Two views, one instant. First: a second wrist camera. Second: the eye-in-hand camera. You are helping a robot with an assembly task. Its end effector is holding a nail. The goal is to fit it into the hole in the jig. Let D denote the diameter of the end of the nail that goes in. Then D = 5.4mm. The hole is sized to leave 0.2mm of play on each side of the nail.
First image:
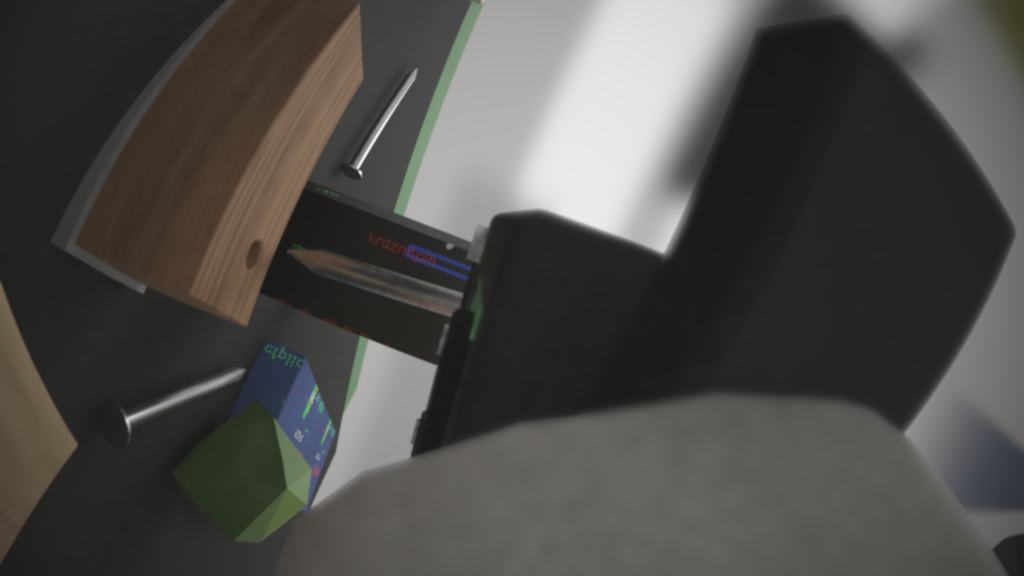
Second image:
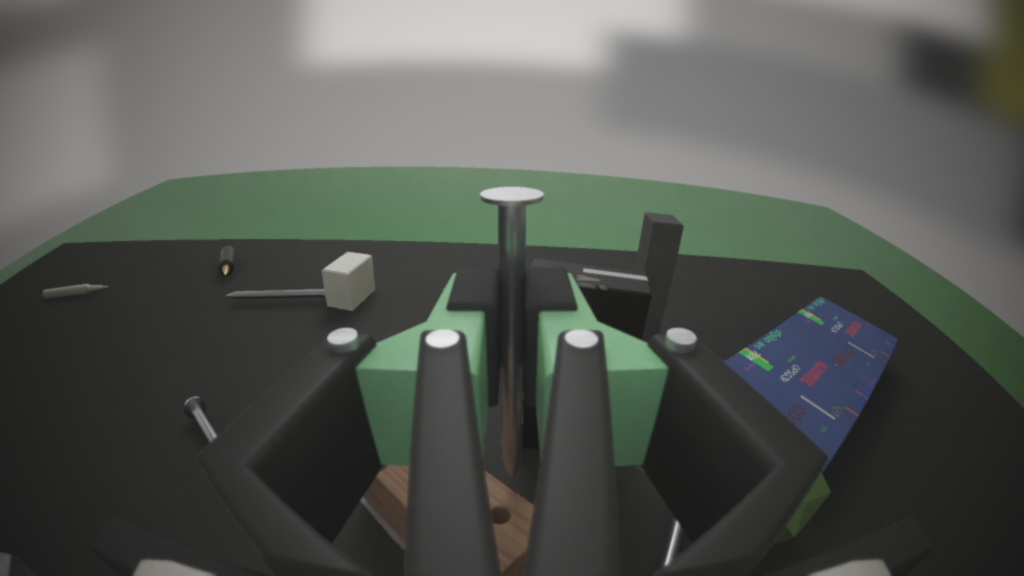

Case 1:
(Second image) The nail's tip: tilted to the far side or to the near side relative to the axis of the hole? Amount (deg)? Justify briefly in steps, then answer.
If it were straight, the nail would be seen about 40° from end-on
It's seen about 39° from end-on
Its rear end leans 40 - 39 = 1° to the near side, so its tip points to the far side
So: 1° to the far side
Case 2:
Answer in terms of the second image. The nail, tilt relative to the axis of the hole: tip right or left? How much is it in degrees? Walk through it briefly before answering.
Tip at [511, 477]
50 mm back along its center line: [511, 327]
If it were straight, that would be at [511, 325]
The difference has a component of 0.4 px right
At about 4.66 px/mm, that's 0.4 / 4.66 = 0.1 mm
Its rear end leans asin(0.1 / 50) = 0° that way
So: 0°
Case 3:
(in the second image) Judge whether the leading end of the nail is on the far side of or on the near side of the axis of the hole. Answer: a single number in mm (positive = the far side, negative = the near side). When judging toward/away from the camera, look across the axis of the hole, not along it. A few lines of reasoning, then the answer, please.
The second image: tip at [511, 477], hole at [499, 514]
The first image: tip at [287, 250], hole at [254, 255]
Let g be the gap along the axis, d the offset away from the second image's camera, and s the offset to the right in the second image
s ≈ 3.5 mm
In the second image it looks 10.7 mm out along the axis: 0.58 g + 0.82 d - 0.02 s = 10.7
In the first image it looks 6.8 mm out along the axis: 0.9 g + 0.37 d + 0.23 s = 6.8
Solving: g = 1.8 mm, d = 11.9 mm
So: +11.9
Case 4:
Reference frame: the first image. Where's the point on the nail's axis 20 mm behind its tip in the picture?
[371, 278]
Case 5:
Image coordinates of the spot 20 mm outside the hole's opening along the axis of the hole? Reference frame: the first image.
[347, 286]
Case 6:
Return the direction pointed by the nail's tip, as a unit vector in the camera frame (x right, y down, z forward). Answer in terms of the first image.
[-0.94, -0.30, -0.14]
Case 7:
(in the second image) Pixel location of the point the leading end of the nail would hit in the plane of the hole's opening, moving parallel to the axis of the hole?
[512, 481]
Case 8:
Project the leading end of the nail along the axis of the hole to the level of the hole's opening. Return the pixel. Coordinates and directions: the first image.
[280, 248]
